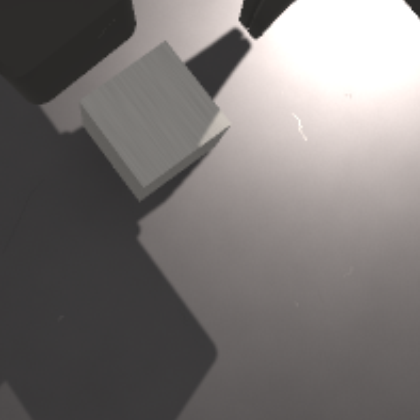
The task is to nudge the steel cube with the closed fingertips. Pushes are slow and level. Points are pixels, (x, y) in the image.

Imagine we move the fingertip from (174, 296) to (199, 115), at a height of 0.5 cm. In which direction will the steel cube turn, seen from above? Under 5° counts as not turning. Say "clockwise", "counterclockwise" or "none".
counterclockwise
